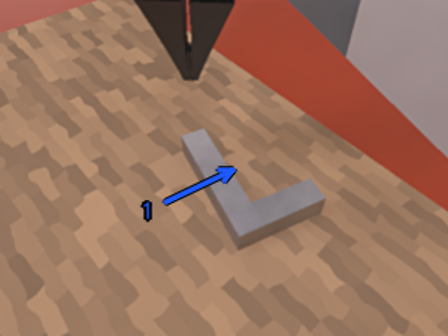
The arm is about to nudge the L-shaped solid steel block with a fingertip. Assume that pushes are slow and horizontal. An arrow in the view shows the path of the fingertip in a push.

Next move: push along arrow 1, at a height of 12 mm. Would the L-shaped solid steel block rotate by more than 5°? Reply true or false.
true
